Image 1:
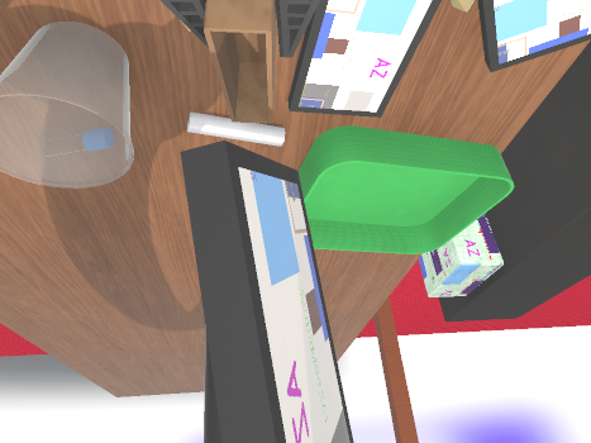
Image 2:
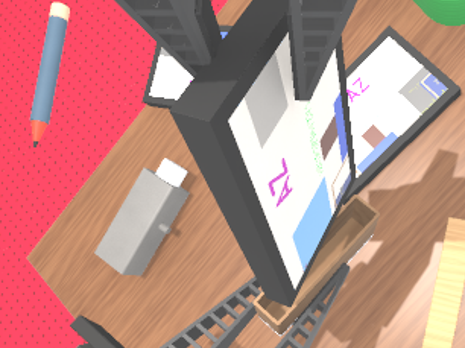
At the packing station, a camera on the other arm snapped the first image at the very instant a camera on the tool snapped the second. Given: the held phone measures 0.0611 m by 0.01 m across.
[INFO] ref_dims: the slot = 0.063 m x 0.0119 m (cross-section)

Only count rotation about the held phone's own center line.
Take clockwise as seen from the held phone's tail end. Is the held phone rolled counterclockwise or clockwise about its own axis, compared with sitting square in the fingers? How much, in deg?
24 deg clockwise
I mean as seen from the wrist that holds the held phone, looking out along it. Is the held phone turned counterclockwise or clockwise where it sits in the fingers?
Clockwise
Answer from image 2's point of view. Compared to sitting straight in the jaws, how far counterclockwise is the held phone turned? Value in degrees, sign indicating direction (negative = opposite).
-24
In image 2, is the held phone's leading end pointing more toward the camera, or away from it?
Away
